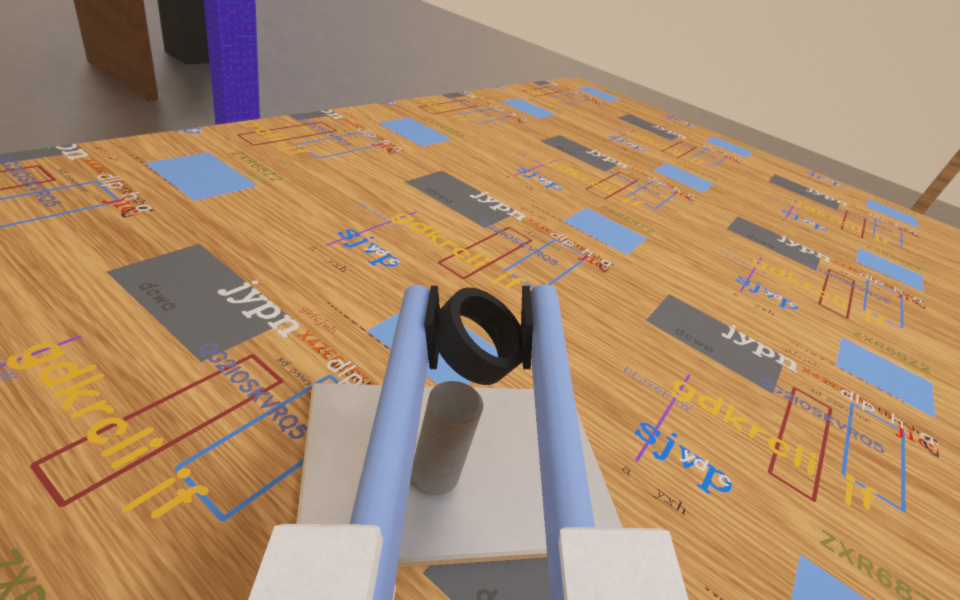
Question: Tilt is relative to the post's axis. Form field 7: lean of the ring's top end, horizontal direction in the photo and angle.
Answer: Right, 25°
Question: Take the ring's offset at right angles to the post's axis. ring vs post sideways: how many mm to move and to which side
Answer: 0.8 mm, right
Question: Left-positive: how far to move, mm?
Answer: -0.8 mm
